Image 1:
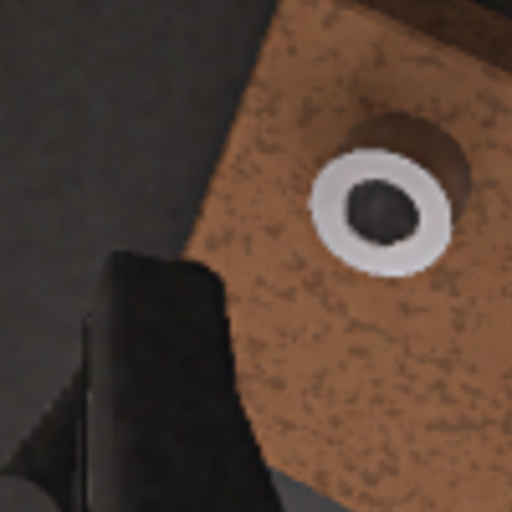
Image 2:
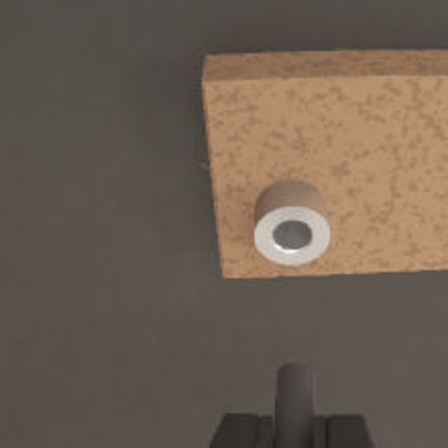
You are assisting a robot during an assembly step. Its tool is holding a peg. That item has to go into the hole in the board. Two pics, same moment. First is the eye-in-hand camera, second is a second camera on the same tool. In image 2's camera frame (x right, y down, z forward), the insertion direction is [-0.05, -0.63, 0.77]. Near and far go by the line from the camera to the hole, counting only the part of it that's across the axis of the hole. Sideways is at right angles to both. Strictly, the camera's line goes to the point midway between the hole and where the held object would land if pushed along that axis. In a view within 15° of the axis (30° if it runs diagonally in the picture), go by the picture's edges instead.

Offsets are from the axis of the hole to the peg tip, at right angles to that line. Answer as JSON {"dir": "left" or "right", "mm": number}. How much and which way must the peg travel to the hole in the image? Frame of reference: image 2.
{"dir": "right", "mm": 0.9}
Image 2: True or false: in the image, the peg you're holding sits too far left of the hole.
True
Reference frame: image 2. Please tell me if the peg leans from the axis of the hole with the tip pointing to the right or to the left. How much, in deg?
3.6 deg right
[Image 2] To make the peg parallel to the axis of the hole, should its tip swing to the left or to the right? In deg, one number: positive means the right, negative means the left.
-3.6
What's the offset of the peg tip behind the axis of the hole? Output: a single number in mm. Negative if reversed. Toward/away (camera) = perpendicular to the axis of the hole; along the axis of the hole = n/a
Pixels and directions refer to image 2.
13.2
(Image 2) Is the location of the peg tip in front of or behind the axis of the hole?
Behind
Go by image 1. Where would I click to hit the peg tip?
(191, 290)
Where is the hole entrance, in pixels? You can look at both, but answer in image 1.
(379, 214)
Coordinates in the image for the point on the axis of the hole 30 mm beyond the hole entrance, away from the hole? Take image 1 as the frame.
(298, 354)
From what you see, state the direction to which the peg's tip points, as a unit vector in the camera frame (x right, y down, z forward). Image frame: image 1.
[0.42, -0.47, 0.78]
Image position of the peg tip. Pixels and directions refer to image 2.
(295, 374)
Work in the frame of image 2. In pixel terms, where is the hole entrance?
(292, 236)
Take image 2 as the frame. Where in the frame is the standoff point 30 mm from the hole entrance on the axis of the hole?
(297, 334)
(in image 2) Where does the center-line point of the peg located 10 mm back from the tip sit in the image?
(294, 412)
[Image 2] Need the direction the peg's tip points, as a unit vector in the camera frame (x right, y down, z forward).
[0.01, -0.64, 0.77]
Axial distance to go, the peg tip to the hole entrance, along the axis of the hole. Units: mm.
29.7 mm
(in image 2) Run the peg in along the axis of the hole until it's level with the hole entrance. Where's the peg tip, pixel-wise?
(290, 278)
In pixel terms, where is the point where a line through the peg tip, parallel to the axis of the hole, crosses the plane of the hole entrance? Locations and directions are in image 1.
(284, 162)
